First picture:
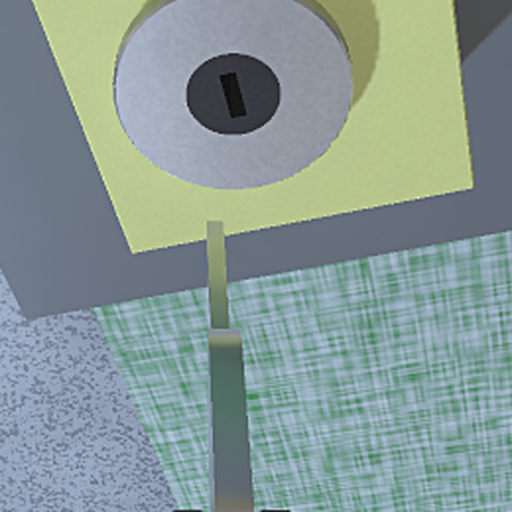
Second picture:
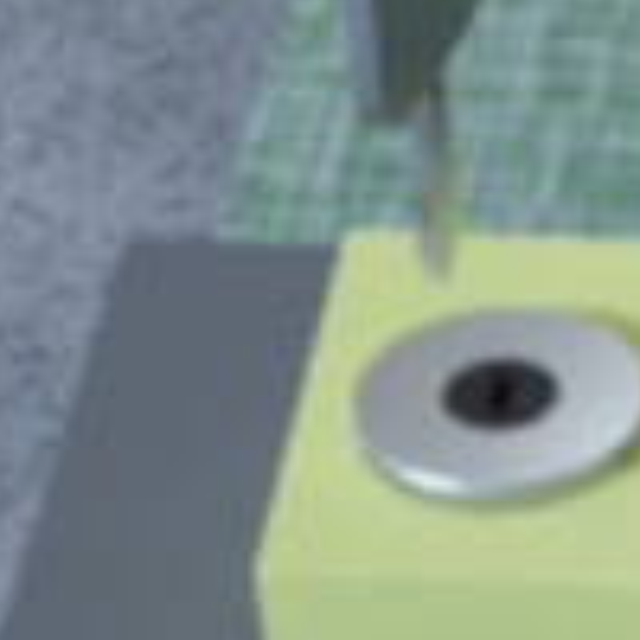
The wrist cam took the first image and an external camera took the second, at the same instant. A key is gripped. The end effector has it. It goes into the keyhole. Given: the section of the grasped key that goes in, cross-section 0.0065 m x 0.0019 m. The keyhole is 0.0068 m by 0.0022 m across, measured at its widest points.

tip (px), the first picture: (214, 227)
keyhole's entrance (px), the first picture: (233, 95)
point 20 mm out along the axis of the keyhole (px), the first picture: (235, 186)
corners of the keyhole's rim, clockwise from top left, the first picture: (218, 75), (235, 71), (247, 114), (231, 118)
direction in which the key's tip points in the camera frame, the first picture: [-0.03, -0.62, 0.78]
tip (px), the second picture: (440, 276)
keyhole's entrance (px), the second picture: (501, 394)
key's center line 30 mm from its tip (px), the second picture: (420, 41)
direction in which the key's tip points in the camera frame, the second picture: [-0.07, 0.72, 0.69]
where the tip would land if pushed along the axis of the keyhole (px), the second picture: (457, 425)
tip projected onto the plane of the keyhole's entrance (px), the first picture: (214, 135)

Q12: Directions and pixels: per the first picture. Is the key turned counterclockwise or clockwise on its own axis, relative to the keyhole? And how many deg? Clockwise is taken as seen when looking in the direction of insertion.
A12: clockwise, 14 degrees

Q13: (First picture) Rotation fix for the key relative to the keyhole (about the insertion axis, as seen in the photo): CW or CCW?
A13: CCW

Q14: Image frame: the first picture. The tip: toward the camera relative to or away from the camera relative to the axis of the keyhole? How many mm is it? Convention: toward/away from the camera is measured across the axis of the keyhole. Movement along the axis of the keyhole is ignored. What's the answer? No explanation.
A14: away, 6.2 mm

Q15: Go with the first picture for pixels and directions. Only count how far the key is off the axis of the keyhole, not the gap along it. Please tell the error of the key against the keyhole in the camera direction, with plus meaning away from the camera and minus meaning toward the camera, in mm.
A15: +6.2 mm

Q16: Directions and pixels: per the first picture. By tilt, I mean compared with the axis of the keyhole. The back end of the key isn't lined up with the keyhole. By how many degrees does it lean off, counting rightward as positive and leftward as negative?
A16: +2°

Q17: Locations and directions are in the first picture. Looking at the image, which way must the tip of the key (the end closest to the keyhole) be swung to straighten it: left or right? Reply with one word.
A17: right

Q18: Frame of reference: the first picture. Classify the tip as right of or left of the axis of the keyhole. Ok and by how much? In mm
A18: left, 2.5 mm

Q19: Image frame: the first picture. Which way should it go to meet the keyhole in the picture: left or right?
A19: Right

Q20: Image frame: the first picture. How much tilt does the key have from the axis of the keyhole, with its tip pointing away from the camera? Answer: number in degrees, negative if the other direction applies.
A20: -1
